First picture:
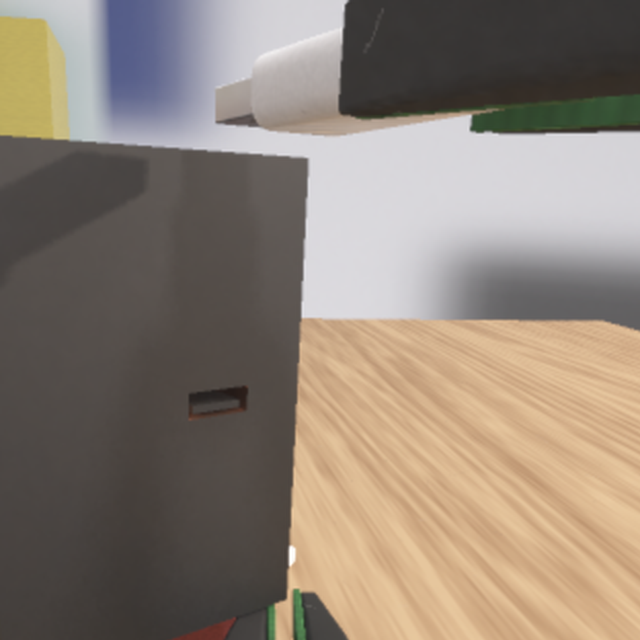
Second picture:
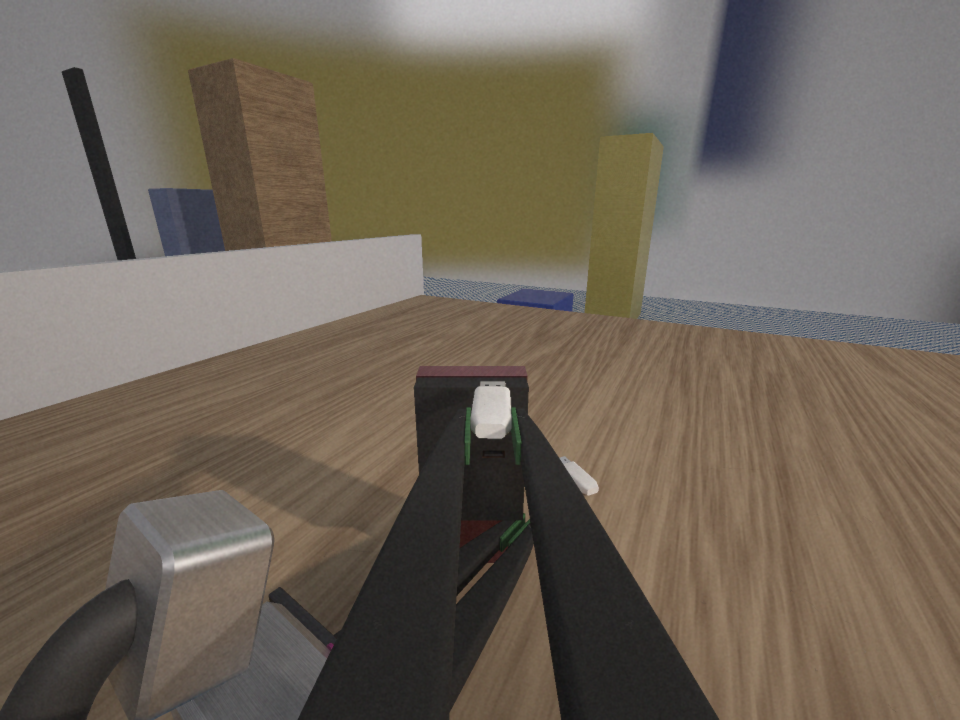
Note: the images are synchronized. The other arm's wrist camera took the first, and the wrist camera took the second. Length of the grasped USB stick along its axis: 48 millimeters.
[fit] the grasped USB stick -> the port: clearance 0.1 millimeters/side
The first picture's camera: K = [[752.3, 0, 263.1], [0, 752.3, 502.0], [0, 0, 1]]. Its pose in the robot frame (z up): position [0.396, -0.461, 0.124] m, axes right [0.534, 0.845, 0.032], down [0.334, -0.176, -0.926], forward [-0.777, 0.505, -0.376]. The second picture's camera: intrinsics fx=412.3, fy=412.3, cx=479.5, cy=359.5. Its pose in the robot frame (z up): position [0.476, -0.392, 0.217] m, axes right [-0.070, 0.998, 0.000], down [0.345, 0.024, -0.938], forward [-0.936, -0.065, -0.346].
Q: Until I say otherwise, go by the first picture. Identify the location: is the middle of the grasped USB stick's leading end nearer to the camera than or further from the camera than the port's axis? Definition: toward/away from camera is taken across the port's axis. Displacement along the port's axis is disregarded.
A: Nearer
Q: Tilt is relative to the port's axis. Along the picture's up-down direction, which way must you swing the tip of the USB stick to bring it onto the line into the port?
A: Upward
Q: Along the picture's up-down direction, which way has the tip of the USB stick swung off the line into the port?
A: Downward
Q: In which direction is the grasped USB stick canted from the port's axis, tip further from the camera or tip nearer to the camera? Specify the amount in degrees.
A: 3.1 degrees further
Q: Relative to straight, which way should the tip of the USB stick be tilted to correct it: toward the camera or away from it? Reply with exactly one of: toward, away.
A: toward
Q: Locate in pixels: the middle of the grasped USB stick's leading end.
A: [250, 109]
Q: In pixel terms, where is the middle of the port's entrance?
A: [218, 402]
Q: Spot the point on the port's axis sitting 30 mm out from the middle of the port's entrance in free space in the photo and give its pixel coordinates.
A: [332, 448]
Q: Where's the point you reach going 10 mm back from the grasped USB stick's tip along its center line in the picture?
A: [291, 99]
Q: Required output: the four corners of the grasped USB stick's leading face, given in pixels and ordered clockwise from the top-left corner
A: [213, 87], [285, 95], [285, 130], [214, 123]
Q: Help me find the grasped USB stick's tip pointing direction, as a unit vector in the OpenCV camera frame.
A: [-0.55, -0.28, 0.78]
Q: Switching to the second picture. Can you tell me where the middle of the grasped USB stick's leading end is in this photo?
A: [492, 385]
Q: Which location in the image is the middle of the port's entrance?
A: [493, 454]
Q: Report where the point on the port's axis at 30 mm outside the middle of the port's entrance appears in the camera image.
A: [495, 489]
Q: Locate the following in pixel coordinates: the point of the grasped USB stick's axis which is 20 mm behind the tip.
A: [491, 401]
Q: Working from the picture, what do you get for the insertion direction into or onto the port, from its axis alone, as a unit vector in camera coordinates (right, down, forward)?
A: [0.00, -0.35, 0.94]
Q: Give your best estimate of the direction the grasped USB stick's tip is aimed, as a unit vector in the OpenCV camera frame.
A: [0.05, -0.29, 0.95]
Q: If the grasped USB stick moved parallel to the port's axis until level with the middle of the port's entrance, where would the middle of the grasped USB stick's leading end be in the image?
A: [492, 378]
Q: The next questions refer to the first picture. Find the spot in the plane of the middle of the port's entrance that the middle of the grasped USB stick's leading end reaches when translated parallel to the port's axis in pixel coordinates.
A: [215, 113]
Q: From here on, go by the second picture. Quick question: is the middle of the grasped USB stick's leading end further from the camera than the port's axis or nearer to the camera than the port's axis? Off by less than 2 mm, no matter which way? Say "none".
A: Nearer
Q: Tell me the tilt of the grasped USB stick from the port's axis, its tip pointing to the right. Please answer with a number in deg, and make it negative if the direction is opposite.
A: 2.5
